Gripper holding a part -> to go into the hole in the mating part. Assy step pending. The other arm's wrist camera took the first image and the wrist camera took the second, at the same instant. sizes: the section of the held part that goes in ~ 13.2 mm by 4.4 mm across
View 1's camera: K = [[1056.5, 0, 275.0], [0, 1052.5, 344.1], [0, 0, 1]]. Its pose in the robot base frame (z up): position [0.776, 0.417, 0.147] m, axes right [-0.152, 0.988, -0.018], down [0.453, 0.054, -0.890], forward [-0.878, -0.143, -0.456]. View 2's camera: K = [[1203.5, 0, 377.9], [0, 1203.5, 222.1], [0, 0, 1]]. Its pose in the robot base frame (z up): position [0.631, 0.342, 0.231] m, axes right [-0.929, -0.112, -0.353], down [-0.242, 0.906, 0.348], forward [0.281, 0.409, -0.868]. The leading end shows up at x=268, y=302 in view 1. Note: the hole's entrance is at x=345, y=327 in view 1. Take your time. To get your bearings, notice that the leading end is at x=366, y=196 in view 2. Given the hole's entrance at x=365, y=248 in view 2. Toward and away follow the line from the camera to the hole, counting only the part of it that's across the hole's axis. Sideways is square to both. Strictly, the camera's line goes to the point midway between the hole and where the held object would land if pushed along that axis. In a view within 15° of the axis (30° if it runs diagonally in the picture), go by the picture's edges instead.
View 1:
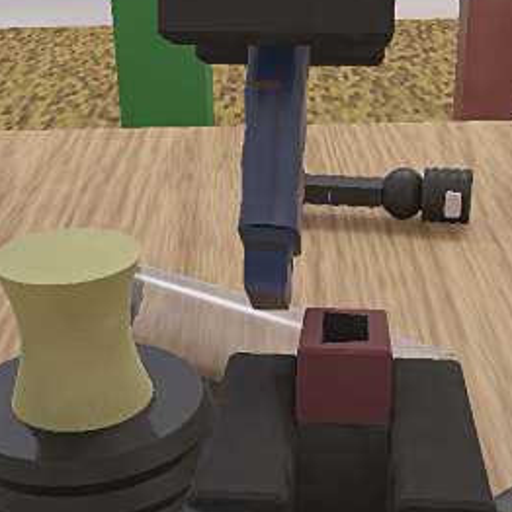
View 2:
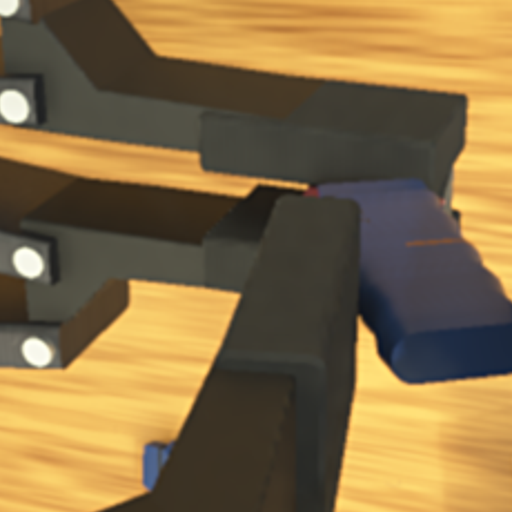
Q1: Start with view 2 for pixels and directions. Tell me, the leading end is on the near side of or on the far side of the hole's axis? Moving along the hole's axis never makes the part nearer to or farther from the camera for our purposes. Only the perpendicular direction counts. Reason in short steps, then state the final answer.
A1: View 2: leading end at x=366, y=196, hole at x=365, y=248
View 1: leading end at x=268, y=302, hole at x=345, y=327
Let g be the gap along the axis, d the offset away from view 2's camera, and s the offset to the right in view 2
s ≈ -2.3 mm
In view 2 it looks -6.1 mm out along the axis: 0.44 g + 0.9 d + 0.02 s = -6.1
In view 1 it looks 2.4 mm out along the axis: 0.97 g - 0.08 d + 0.23 s = 2.4
Solving: g = 2.4 mm, d = -7.9 mm
Answer: Near side
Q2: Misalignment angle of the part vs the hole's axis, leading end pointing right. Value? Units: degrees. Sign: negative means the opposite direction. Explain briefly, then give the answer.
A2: Leading end at x=366, y=196
30 mm back along its center line: x=435, y=307
If it were straight, that would be at x=319, y=305
The difference has a component of 108.0 px right
At about 9.81 px/mm, that's 108.0 / 9.81 = 11.0 mm
Its back end leans asin(11.0 / 30) = 22° that way, so its leading end points left
Answer: -22
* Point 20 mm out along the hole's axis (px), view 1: x=351, y=135
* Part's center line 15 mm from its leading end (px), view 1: x=274, y=165
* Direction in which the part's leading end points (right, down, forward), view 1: [-0.04, 0.99, -0.13]
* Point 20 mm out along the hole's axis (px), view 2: x=337, y=320
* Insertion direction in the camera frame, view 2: [0.15, -0.39, 0.91]
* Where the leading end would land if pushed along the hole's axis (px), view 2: x=369, y=189
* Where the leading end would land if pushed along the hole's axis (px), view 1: x=268, y=323
